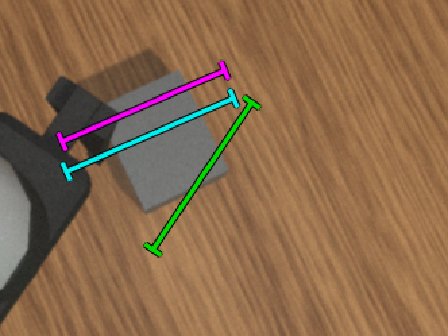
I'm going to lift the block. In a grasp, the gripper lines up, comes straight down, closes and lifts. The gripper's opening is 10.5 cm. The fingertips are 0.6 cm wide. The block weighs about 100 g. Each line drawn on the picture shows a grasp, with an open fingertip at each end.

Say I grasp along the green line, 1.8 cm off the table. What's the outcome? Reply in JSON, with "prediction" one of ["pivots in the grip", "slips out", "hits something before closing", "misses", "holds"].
{"prediction": "slips out"}
